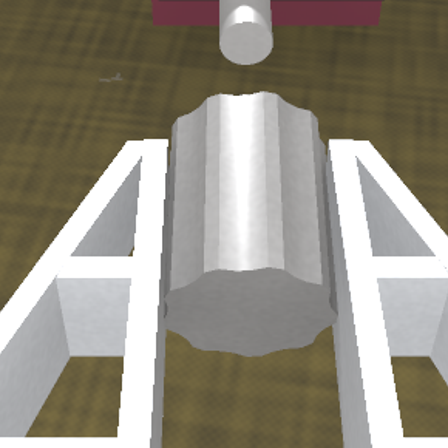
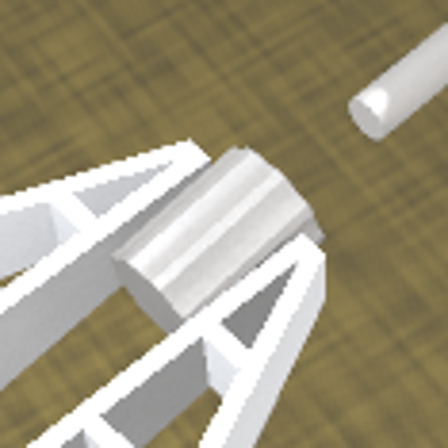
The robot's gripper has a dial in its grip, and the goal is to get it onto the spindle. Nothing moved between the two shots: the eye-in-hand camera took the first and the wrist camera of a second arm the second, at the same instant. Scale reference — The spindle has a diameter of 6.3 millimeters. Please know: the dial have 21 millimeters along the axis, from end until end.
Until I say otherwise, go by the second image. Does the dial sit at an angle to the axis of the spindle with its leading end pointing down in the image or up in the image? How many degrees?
up, 3 degrees

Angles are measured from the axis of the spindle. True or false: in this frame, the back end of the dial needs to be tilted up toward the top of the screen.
True

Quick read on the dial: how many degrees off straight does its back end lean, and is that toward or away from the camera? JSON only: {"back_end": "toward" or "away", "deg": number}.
{"back_end": "away", "deg": 6}

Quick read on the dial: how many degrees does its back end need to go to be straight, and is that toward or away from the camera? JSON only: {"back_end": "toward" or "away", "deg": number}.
{"back_end": "toward", "deg": 6}

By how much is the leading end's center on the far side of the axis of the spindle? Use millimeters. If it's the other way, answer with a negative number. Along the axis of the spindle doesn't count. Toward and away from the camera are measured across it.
1.4
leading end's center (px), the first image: (246, 142)
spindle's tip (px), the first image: (246, 43)
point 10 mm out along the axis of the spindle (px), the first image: (248, 98)
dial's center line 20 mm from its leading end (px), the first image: (248, 303)
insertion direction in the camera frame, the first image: [0.00, -0.71, 0.70]
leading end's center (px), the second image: (278, 195)
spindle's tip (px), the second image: (366, 119)
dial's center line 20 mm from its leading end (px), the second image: (163, 299)
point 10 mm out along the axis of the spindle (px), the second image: (310, 164)
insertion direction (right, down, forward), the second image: [0.71, -0.62, 0.32]
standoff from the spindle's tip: 15.6 mm
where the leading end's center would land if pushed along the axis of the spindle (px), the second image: (364, 125)
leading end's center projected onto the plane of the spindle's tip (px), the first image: (243, 53)
